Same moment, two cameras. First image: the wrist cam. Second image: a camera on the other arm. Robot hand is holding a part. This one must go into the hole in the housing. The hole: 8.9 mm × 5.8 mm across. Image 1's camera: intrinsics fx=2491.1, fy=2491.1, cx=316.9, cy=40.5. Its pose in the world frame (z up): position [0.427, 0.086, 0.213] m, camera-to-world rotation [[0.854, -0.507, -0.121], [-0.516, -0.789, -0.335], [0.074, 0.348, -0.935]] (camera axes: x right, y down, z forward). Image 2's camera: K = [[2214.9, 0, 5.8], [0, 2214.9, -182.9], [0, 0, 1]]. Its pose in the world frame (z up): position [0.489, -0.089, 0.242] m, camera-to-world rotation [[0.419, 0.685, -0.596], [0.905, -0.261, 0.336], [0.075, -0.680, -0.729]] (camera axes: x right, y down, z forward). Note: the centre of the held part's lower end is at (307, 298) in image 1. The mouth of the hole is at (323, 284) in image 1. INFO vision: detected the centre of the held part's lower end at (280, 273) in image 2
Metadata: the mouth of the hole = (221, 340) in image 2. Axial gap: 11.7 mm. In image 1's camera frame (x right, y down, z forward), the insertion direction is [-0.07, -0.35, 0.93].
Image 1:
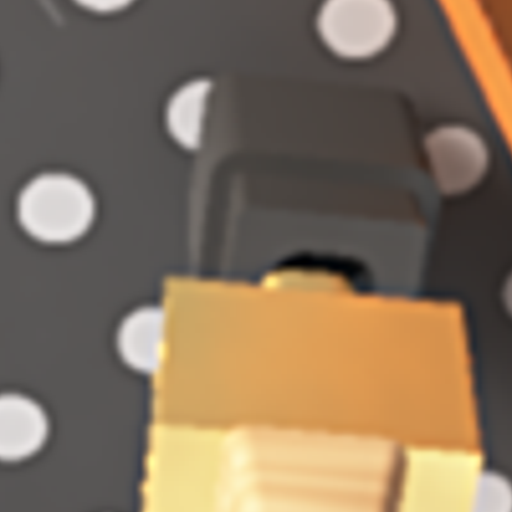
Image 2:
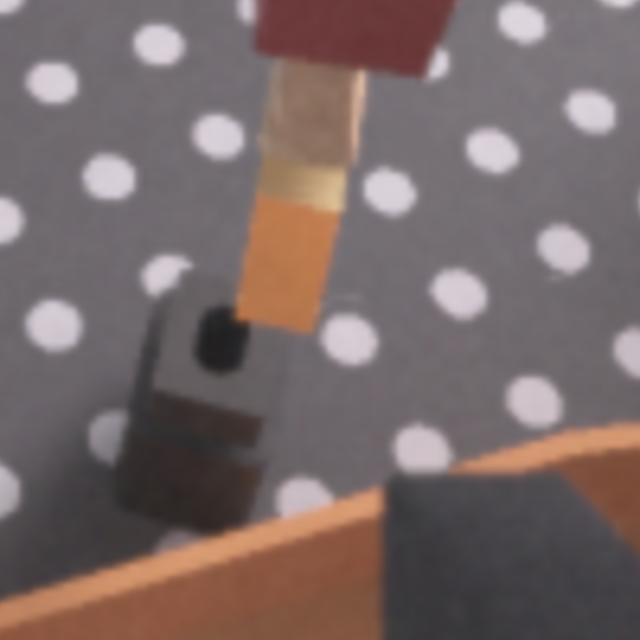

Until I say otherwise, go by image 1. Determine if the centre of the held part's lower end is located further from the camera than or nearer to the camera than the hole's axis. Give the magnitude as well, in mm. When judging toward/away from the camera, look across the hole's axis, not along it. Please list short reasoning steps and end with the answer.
Image 1: leading end at (307, 298), hole at (323, 284)
Image 2: leading end at (280, 273), hole at (221, 340)
Let g be the gap along the axis, d the offset away from image 1's camera, and s the offset to the right in image 1
s ≈ -1.4 mm
In image 1 it looks 0.8 mm out along the axis: 0.44 g + 0.9 d + 0.01 s = 0.8
In image 2 it looks 8.6 mm out along the axis: 0.52 g - 0.29 d - 0.8 s = 8.6
Solving: g = 11.7 mm, d = -4.8 mm
Answer: Nearer, 4.8 mm
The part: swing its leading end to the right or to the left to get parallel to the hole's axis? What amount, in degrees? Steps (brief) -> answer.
Leading end at (307, 298)
20 mm back along its center line: (310, 436)
If it were straight, that would be at (327, 424)
The difference has a component of 19.0 px to the left
At about 14.12 px/mm, that's 19.0 / 14.12 = 1.3 mm
Its back end leans asin(1.3 / 20) = 4° that way, so its leading end points to the right
Answer: Left, 4°
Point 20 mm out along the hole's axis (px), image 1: (343, 400)
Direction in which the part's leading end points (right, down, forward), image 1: [-0.01, -0.40, 0.92]
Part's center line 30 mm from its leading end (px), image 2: (316, 94)
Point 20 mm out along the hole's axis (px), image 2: (249, 242)
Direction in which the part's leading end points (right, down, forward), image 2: [-0.03, 0.73, 0.68]
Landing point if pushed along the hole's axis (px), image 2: (263, 329)
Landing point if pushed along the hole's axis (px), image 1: (297, 235)
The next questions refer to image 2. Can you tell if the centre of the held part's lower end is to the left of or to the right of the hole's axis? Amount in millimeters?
Right, 4.0 mm
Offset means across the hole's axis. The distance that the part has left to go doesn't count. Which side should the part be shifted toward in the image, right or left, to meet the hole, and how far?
Left, 4.0 mm
